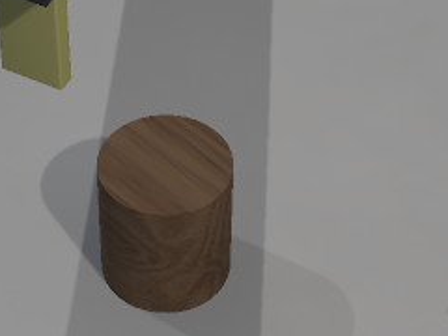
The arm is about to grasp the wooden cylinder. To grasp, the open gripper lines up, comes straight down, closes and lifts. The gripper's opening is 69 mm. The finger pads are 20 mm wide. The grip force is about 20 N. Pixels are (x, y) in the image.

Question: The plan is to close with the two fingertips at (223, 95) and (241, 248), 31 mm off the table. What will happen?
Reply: It slips out as the fingers close.
